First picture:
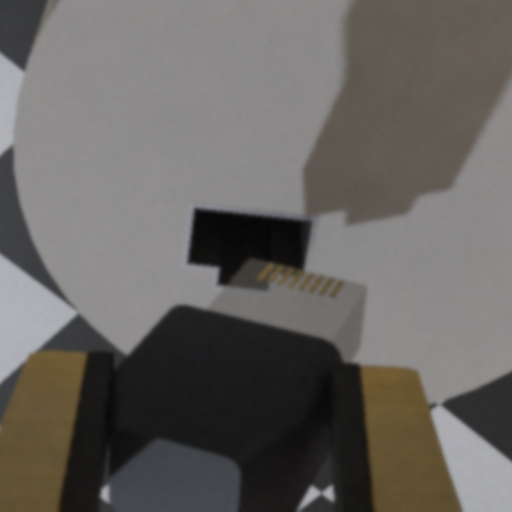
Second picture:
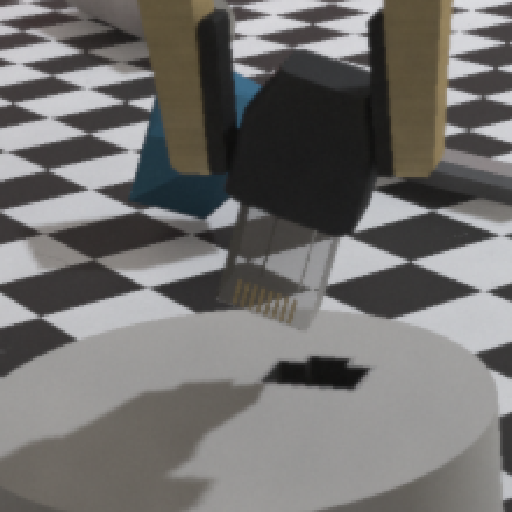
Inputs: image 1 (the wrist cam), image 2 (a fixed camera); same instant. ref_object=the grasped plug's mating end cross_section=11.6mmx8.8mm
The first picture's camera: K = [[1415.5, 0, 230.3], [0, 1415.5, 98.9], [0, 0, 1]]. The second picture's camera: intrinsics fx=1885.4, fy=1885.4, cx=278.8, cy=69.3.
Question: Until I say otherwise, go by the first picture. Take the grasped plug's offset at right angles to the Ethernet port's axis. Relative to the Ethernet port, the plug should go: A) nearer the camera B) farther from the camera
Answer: A
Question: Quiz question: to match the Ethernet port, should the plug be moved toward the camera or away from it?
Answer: Toward it
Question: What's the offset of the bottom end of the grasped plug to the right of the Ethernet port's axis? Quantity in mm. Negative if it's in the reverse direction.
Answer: 5.4
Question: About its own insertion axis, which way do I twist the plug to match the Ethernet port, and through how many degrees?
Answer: Clockwise, through 5 degrees.
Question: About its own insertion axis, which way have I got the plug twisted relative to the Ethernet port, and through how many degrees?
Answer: Counterclockwise, through 5 degrees.
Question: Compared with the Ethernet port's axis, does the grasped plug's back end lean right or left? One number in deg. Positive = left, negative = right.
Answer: 19
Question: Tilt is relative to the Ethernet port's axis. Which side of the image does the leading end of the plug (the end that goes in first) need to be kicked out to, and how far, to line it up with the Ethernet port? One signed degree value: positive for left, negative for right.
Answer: 19°
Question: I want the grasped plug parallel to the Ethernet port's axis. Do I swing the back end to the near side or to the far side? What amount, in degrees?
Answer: 10 degrees to the far side
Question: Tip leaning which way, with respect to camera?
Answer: Away from the camera.
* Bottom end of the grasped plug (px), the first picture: [305, 301]
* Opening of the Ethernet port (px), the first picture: [249, 242]
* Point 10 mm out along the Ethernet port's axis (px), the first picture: [247, 302]
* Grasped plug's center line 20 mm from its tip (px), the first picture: [230, 405]
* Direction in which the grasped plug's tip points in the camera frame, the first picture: [0.36, -0.30, 0.88]
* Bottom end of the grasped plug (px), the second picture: [268, 303]
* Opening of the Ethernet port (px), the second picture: [315, 375]
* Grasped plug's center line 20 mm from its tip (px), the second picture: [306, 163]
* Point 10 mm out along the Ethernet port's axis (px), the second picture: [310, 297]
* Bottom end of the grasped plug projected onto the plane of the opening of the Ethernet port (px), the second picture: [273, 371]
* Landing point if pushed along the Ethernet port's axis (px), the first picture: [303, 248]
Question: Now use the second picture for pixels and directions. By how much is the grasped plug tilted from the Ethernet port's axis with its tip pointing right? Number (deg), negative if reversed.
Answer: -16
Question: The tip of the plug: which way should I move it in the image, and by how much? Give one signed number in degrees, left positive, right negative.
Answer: -16°
